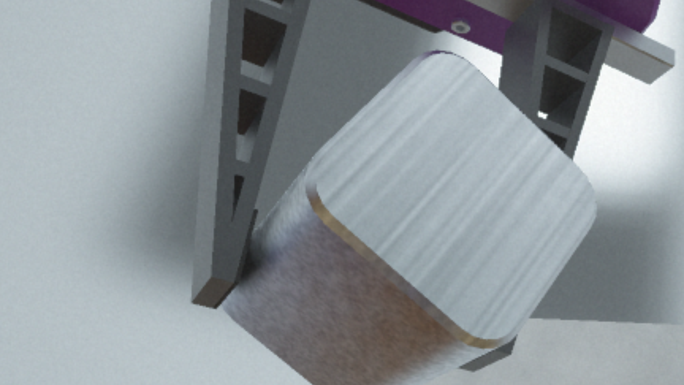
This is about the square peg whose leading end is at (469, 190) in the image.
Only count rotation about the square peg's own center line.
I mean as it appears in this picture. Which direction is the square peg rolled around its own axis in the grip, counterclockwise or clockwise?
Clockwise

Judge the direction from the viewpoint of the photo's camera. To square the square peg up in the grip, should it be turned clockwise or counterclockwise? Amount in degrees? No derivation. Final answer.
27° counterclockwise

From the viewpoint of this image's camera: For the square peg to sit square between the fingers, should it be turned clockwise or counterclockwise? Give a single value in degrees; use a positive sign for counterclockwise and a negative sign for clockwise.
27
